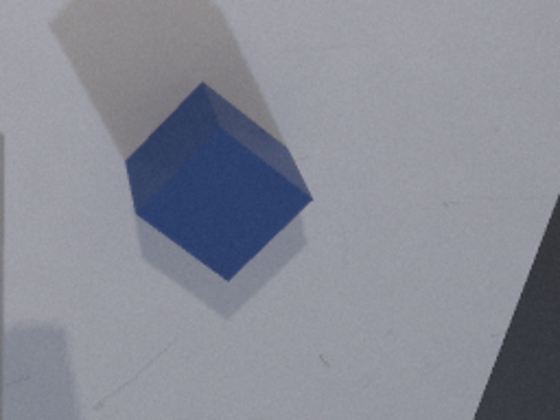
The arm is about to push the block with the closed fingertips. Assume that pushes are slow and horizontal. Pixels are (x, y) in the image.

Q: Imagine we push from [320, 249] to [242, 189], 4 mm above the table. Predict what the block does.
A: It slides along with almost no turn.
